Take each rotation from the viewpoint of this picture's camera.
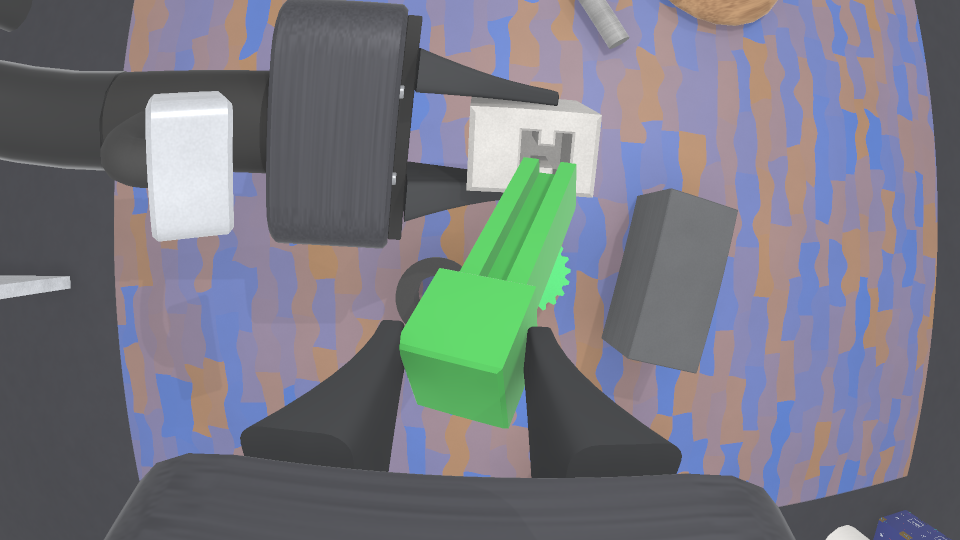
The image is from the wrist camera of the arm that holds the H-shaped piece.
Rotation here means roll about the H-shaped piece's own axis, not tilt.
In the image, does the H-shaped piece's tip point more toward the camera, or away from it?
away

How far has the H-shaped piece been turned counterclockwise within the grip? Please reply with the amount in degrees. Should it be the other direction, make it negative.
9

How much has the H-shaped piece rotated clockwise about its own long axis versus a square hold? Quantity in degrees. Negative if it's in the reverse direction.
-9
